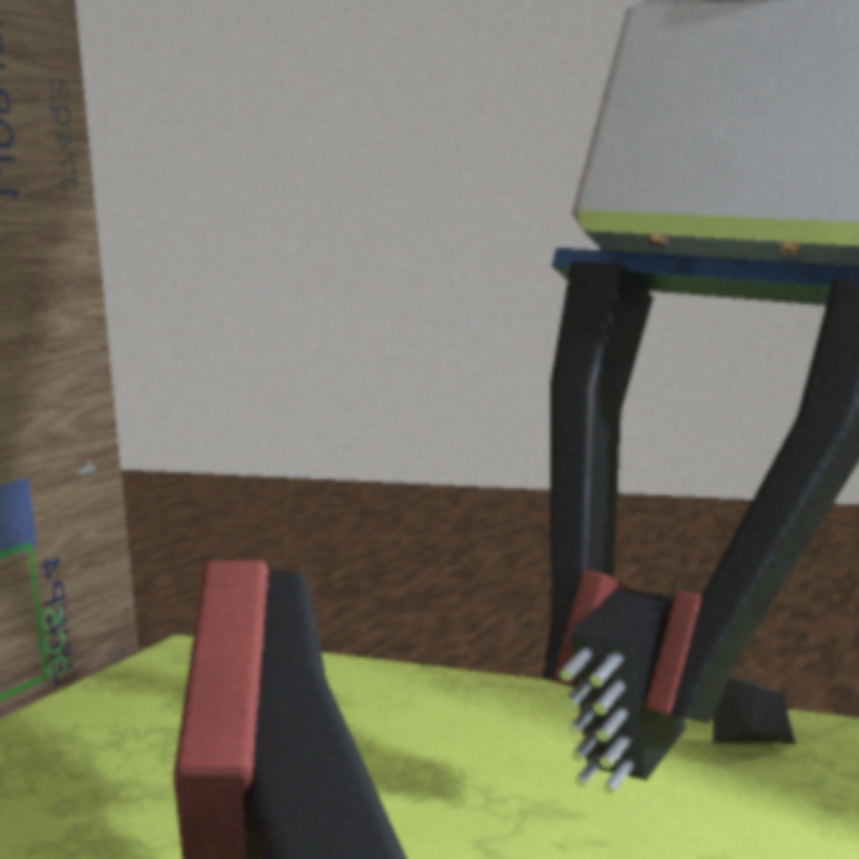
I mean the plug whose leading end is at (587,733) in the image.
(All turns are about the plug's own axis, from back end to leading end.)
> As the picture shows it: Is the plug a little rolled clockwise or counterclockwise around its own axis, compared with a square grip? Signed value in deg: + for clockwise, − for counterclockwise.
-6

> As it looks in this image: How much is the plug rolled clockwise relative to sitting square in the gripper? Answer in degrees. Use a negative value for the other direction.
-6

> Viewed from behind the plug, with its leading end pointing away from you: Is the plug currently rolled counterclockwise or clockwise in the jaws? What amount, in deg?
6° clockwise

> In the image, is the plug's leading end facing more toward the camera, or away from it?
Toward
